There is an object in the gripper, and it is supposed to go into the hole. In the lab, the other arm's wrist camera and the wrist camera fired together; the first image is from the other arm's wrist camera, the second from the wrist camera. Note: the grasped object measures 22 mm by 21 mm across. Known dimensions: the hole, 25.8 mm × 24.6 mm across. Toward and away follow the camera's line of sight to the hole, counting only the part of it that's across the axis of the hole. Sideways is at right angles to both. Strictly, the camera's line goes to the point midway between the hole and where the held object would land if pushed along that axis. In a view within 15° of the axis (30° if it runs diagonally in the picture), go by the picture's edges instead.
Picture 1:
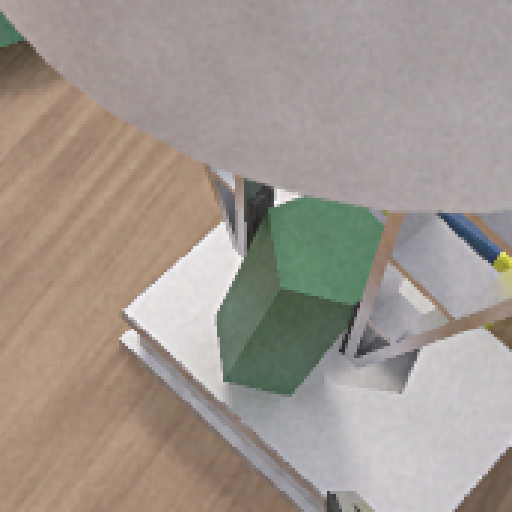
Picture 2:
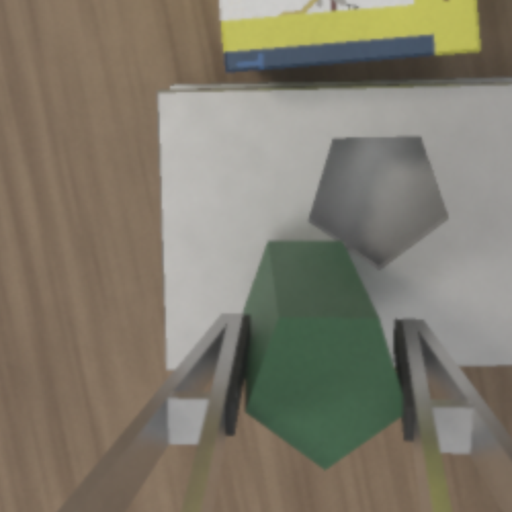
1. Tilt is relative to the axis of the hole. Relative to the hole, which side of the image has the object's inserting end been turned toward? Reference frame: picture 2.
Left

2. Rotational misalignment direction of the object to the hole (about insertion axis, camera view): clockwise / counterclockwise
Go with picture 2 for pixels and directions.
clockwise

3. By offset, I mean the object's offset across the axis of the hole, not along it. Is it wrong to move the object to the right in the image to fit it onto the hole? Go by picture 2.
No

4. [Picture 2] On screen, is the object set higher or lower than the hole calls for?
lower

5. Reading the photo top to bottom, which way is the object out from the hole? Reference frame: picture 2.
Toward the bottom

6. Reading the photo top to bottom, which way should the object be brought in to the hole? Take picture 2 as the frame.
Toward the top
